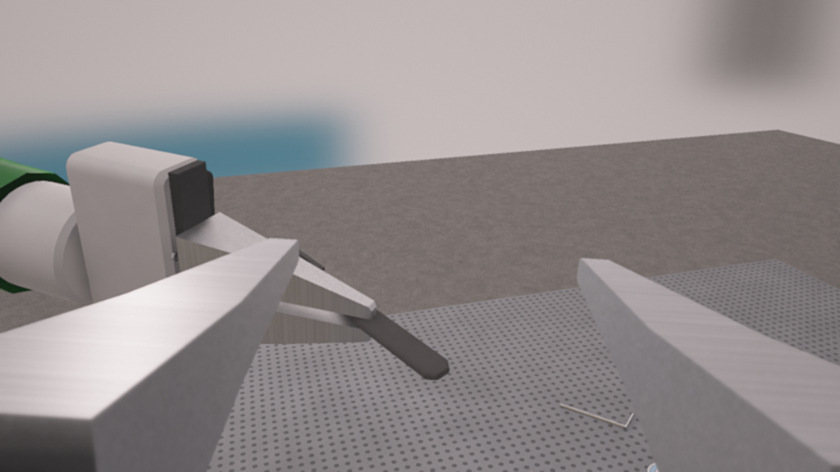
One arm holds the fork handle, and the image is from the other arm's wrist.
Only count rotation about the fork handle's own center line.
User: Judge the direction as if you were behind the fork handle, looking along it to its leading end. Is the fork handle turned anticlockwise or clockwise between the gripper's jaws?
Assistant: Clockwise
